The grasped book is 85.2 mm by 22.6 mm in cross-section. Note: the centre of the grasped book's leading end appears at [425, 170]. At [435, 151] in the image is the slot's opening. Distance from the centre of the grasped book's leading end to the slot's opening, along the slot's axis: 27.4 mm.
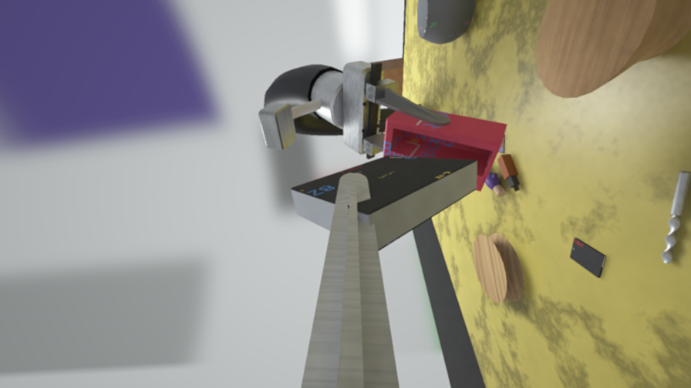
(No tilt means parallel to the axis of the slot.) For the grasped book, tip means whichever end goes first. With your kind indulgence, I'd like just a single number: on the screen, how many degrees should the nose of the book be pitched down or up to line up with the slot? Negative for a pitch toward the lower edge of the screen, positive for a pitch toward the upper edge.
+6°
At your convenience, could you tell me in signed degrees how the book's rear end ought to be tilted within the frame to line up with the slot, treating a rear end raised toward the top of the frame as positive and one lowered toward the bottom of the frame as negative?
-6°
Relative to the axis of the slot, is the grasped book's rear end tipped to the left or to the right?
left
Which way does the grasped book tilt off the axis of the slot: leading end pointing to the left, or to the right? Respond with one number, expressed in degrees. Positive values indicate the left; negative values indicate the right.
-19
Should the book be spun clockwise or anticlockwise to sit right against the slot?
clockwise
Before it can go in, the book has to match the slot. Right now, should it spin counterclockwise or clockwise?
clockwise
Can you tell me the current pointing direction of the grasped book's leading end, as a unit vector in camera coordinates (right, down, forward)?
[0.78, -0.32, 0.55]
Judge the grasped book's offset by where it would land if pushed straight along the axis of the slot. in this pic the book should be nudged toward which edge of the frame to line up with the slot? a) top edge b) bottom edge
a
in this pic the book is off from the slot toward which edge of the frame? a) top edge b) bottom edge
b
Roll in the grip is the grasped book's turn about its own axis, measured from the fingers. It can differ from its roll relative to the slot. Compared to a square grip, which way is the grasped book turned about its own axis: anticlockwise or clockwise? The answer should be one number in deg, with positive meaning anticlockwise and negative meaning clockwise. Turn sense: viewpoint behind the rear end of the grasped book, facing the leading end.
21
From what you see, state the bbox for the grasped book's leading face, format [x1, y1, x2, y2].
[388, 156, 476, 188]
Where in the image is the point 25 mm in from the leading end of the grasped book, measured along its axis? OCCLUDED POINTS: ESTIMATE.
[407, 178]
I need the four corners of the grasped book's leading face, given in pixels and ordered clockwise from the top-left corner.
[388, 156], [476, 160], [475, 188], [390, 176]
